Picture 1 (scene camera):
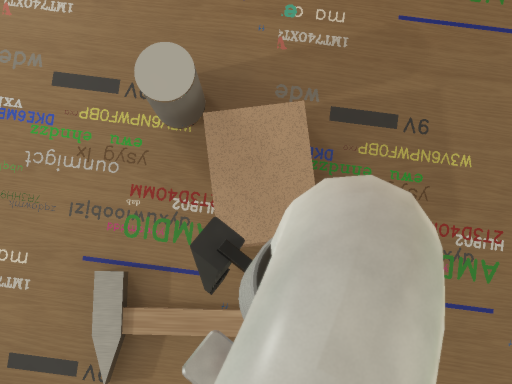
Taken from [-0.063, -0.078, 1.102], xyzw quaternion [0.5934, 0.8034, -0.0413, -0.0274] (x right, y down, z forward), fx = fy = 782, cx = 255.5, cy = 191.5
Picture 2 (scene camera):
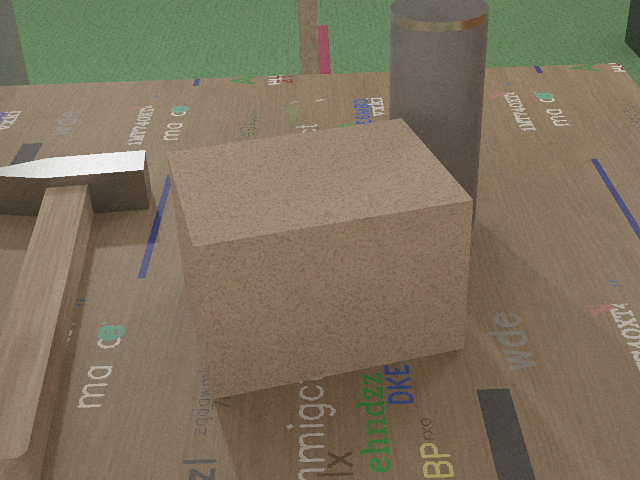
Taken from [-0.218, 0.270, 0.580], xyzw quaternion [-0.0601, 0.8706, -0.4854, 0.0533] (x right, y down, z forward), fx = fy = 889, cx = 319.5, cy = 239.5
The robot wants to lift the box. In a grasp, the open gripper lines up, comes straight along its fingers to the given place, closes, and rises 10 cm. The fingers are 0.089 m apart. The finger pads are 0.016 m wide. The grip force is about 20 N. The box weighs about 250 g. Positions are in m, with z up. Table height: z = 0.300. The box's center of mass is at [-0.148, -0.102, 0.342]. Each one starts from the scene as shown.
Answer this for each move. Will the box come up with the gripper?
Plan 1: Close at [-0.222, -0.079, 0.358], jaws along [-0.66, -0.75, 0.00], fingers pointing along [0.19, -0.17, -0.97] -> No.
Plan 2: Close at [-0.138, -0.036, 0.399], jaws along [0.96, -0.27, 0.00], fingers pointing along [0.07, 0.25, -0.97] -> No.
